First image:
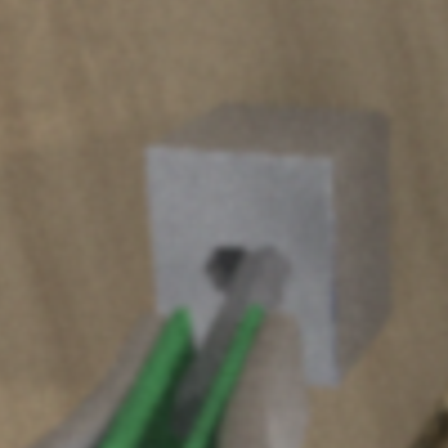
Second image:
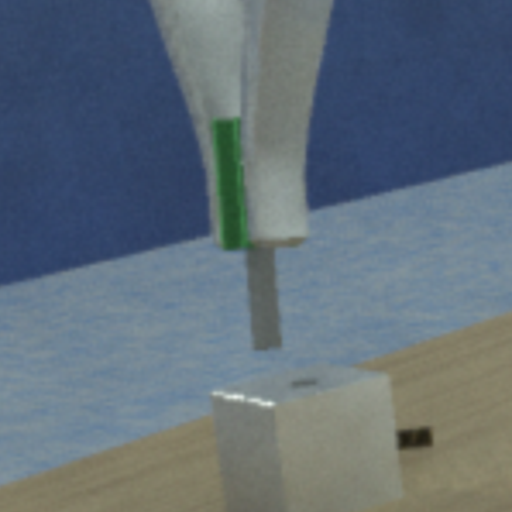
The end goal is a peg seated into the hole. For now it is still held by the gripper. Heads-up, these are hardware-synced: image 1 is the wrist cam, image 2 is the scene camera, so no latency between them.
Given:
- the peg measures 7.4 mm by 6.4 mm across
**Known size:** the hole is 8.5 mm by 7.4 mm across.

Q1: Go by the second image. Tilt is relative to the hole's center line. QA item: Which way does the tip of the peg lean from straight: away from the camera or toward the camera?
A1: The tip leans 10° toward the camera.
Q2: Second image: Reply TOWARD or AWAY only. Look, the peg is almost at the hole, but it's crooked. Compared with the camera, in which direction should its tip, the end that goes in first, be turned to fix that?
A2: AWAY
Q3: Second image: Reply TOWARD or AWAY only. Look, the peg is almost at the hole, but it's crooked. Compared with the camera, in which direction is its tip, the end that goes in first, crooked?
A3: TOWARD
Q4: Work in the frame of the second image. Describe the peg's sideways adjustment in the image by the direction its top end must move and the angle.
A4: Left, 3°
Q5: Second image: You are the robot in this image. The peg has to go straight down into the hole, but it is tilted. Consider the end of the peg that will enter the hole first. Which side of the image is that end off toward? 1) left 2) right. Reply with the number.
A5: 1
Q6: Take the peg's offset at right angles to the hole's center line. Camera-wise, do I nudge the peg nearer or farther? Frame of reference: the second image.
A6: nearer
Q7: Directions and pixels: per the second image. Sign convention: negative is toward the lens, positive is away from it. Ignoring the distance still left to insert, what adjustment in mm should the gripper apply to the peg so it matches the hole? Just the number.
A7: -4.9
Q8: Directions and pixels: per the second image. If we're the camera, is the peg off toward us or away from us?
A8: away from us
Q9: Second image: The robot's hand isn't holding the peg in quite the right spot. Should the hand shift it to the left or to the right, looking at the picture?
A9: It should shift it to the right.
